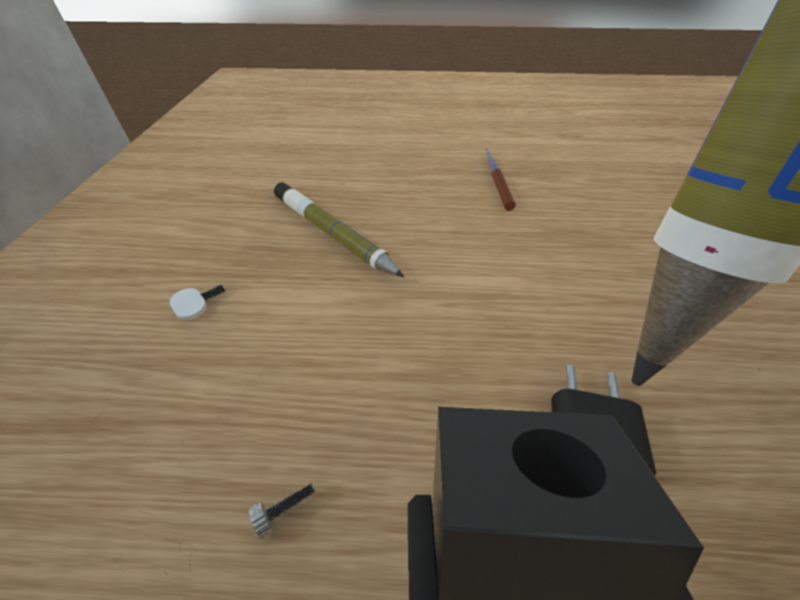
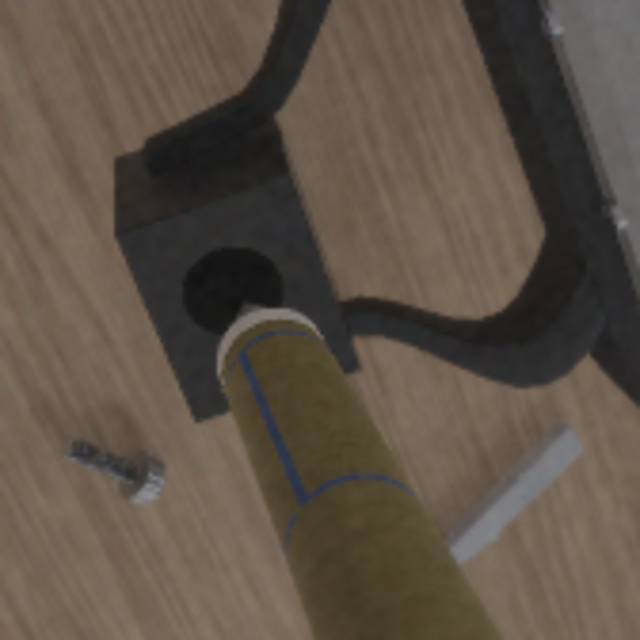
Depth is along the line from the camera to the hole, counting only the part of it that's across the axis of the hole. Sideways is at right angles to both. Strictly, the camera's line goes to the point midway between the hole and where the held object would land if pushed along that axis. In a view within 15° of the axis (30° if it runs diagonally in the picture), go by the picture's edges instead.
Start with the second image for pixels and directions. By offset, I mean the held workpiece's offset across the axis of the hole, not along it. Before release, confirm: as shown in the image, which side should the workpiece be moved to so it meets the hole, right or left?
Left
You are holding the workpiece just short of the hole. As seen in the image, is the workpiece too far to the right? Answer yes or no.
Yes
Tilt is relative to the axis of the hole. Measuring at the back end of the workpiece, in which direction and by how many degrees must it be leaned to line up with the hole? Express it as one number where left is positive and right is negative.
+6°
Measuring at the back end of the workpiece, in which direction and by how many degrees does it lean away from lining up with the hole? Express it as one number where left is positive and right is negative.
-6°
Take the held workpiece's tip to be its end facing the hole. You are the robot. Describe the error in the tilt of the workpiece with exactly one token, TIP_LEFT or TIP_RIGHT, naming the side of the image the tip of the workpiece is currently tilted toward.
TIP_LEFT
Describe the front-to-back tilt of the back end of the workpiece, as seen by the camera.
Leaning toward the camera
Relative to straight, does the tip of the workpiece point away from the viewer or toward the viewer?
away
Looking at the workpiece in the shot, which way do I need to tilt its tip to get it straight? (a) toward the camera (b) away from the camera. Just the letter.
a
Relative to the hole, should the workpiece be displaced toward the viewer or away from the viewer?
Away from the viewer
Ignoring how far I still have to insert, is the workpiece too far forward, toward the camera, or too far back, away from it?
It's too far forward.
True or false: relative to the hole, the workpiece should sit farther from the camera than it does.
True
